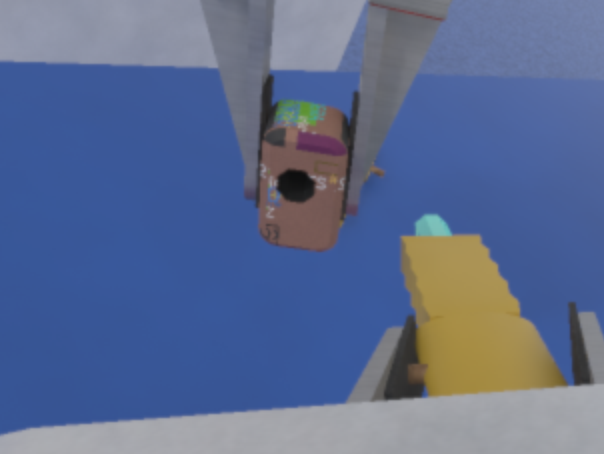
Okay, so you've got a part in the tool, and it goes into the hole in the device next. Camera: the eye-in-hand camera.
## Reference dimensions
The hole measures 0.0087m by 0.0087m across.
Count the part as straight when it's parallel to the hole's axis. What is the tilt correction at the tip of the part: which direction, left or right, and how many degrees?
Right, 5°

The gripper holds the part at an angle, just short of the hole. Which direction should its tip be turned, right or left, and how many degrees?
Right, 5 degrees

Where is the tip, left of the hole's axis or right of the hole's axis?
Right

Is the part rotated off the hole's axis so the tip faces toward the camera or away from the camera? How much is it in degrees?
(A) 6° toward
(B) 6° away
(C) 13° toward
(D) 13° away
D

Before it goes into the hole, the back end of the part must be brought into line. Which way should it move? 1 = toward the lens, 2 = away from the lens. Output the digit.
2

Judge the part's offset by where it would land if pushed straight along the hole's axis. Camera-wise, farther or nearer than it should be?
Farther

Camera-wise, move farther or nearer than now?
Nearer
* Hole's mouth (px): (295, 186)
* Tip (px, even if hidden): (430, 229)
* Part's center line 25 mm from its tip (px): (447, 268)
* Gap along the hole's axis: 6 mm
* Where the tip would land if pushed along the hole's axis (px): (429, 216)
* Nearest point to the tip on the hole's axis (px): (293, 198)
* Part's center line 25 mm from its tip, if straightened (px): (435, 290)
